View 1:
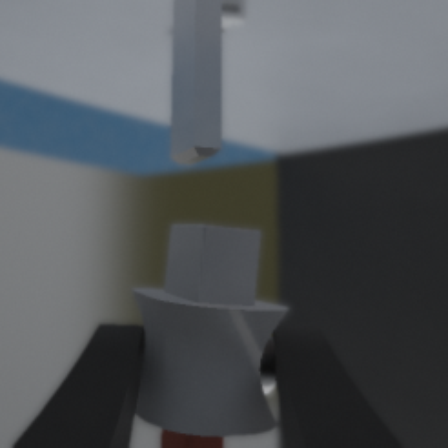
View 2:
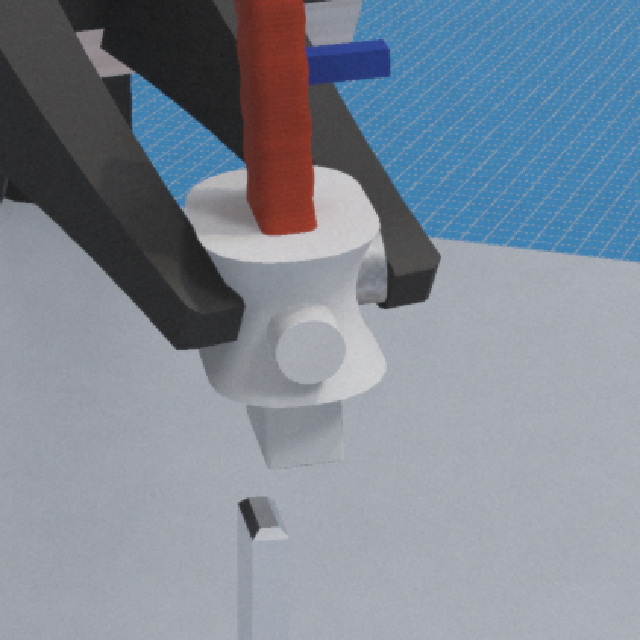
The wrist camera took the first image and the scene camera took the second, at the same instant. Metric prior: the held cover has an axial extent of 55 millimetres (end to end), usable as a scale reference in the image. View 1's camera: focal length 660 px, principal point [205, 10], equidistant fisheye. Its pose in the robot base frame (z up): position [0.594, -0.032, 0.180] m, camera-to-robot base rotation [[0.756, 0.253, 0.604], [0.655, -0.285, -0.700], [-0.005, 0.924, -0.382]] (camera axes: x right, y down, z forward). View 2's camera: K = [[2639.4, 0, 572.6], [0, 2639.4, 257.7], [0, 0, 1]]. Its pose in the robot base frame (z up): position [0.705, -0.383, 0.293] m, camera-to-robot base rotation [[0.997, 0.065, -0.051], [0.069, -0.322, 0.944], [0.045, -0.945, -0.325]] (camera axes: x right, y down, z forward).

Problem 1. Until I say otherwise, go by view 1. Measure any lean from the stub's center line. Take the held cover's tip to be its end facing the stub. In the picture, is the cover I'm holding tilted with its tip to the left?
No
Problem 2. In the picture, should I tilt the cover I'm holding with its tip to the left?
Yes
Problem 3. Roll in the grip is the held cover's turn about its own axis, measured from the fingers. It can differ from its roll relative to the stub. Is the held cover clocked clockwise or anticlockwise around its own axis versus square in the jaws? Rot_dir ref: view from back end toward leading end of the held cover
clockwise
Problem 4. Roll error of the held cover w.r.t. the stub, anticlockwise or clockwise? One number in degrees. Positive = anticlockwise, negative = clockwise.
0
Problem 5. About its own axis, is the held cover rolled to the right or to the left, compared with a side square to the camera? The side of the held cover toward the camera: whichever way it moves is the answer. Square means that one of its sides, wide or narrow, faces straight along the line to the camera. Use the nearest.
right
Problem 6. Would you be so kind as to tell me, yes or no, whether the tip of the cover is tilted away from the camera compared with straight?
No
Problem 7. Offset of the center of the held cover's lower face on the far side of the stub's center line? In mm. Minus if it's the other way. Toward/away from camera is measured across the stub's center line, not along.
+2.2
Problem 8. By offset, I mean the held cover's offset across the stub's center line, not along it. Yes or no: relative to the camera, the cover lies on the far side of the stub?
Yes
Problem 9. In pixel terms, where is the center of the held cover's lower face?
[213, 227]
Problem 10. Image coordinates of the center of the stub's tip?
[195, 160]
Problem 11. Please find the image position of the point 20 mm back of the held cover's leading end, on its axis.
[200, 359]
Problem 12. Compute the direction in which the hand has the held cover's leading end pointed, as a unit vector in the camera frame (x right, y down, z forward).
[0.10, -0.93, 0.35]
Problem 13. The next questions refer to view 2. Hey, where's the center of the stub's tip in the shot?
[263, 512]
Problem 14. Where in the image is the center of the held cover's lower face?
[294, 436]
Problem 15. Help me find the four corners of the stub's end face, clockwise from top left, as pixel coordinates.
[248, 497], [266, 496], [279, 526], [260, 528]
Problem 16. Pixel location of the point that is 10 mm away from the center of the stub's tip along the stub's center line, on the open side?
[263, 432]
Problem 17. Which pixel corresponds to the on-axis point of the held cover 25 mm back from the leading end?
[282, 236]
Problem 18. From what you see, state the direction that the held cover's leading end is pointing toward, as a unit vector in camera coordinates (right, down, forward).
[0.01, 0.92, 0.40]
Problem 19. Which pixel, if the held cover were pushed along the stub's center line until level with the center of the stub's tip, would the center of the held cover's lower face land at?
[294, 513]
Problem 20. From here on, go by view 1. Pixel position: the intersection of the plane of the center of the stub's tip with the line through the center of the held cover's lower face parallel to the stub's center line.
[214, 163]
